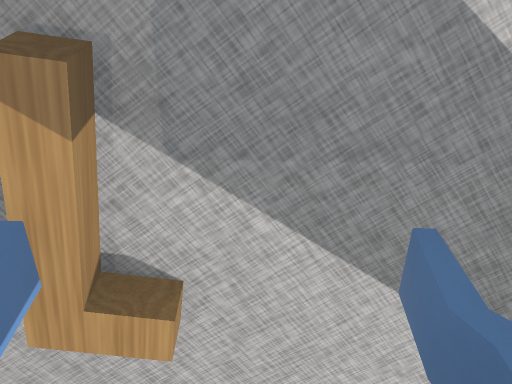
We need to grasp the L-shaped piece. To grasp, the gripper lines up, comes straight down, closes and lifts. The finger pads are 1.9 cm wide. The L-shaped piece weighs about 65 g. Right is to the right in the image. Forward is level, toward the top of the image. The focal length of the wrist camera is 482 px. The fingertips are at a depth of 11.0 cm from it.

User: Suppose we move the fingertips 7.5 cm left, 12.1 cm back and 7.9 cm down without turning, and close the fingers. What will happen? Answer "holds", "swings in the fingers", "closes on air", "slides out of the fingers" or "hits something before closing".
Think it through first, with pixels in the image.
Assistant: Open fingertips: (6, 343) and (175, 347)
Their height above the table: 0.4 cm
Way in: clear.
Between the pads: nothing. They close 0.6 cm to the side of it.
Answer: closes on air

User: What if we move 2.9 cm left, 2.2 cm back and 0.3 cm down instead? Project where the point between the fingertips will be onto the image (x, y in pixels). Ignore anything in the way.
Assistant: (108, 319)

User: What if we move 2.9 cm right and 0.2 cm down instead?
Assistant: (346, 254)
